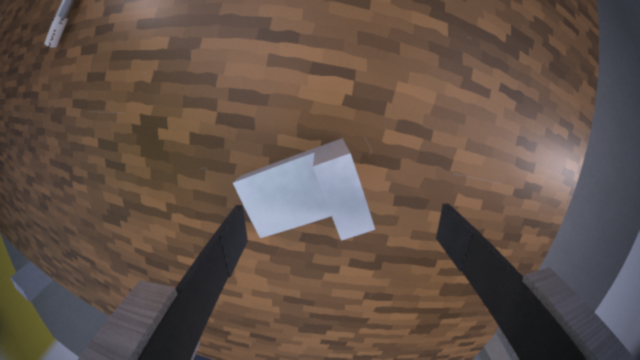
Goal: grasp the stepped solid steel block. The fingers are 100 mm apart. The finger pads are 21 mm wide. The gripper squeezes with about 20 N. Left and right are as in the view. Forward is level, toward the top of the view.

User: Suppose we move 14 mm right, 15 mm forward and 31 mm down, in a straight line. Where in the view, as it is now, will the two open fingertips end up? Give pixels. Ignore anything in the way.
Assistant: [280, 177] and [442, 177]

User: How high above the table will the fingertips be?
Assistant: 37 mm

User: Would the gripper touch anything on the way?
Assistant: No.

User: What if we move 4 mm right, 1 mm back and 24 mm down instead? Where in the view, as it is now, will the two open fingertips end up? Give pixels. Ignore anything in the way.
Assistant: [263, 206] and [428, 205]

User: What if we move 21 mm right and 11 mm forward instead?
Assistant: [285, 203] and [475, 200]

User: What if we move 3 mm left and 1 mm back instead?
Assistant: [239, 225] and [433, 223]

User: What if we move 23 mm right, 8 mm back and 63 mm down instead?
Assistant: [300, 193] and [429, 192]
